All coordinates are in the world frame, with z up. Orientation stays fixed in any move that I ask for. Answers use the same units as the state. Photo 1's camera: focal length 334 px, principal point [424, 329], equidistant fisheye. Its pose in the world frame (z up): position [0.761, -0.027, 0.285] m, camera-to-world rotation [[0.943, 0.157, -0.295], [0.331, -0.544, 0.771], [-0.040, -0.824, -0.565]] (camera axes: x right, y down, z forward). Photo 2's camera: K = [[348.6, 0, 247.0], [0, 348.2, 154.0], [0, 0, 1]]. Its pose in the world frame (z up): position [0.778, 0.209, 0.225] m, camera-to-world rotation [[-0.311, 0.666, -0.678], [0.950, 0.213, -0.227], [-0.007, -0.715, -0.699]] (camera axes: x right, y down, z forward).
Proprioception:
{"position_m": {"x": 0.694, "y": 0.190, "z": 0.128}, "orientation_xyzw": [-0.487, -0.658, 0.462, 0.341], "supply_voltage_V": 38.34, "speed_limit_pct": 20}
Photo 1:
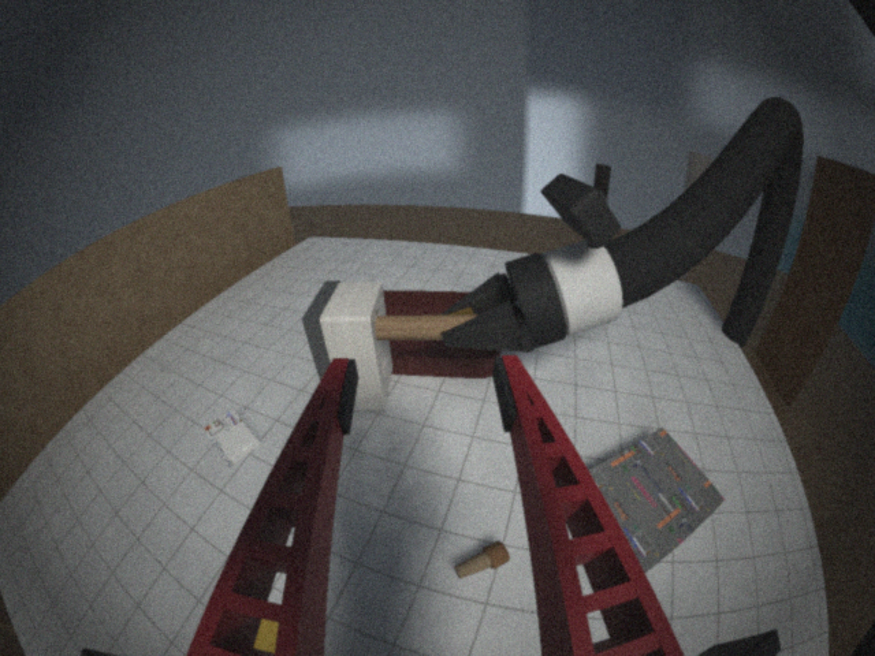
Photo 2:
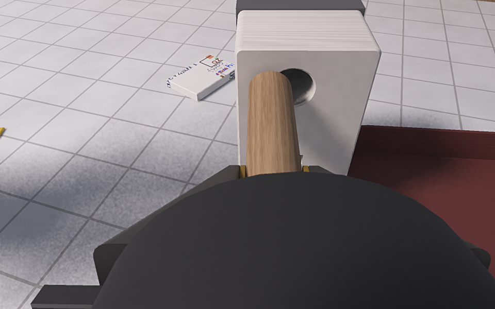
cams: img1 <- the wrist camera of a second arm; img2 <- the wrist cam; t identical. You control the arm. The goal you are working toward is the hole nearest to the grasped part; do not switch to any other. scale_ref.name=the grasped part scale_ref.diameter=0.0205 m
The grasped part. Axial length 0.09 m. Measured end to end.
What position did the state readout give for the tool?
{"x": 0.694, "y": 0.190, "z": 0.128}
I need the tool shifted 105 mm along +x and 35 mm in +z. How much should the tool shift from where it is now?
{"x": 0.105, "y": 0.000, "z": 0.035}
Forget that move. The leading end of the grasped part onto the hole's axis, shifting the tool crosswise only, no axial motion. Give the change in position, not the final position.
{"x": -0.003, "y": 0.010, "z": 0.000}
